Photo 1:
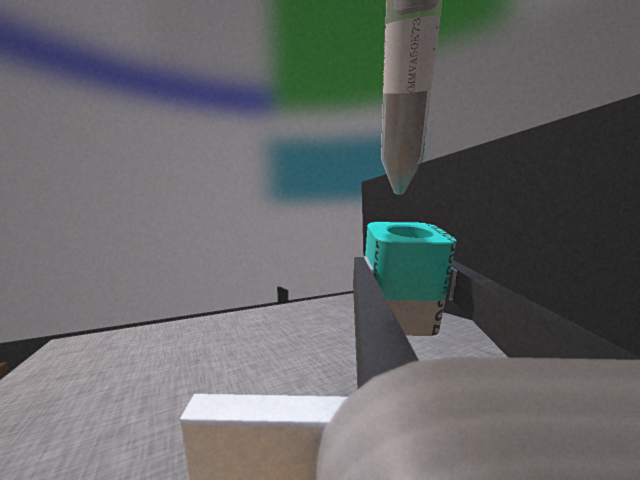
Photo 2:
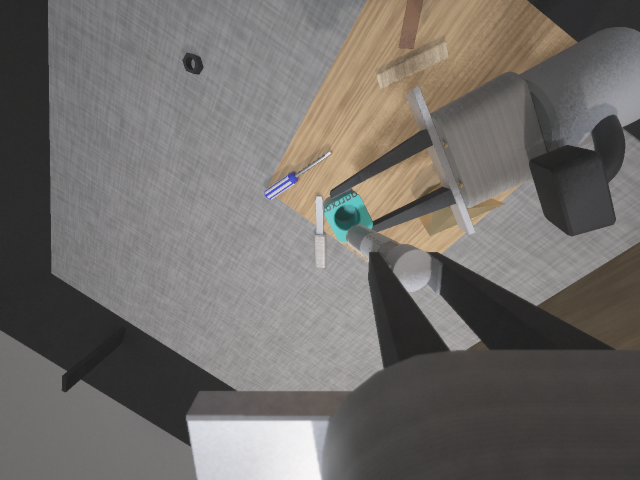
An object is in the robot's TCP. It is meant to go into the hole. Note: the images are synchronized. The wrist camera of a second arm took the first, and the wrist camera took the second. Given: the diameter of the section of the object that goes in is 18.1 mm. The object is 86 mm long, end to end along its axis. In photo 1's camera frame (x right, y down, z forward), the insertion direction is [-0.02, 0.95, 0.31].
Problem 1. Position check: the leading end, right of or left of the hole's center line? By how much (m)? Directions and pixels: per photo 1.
0.0072 m left
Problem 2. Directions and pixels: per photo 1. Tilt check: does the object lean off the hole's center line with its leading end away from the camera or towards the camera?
away
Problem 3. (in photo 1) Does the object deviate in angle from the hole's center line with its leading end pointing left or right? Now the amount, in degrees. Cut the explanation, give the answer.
1° right
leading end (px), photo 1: x=399, y=192
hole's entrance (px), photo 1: x=410, y=230
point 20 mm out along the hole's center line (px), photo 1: x=415, y=189
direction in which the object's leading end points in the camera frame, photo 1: [0.09, 0.85, 0.53]
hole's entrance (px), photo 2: x=347, y=217
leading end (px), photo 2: x=349, y=231
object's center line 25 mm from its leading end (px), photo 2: x=362, y=239
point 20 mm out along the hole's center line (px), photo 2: x=349, y=223
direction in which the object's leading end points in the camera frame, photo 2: [-0.25, -0.25, 0.94]
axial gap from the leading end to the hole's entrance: 0.0178 m
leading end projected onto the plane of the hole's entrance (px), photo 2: x=347, y=226
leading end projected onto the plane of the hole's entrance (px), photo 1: x=395, y=228
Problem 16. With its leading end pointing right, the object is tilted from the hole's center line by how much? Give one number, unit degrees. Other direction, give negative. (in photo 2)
-15
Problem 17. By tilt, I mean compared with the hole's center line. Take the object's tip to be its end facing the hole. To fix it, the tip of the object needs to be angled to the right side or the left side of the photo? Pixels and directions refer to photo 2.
It needs to be angled to the right side.
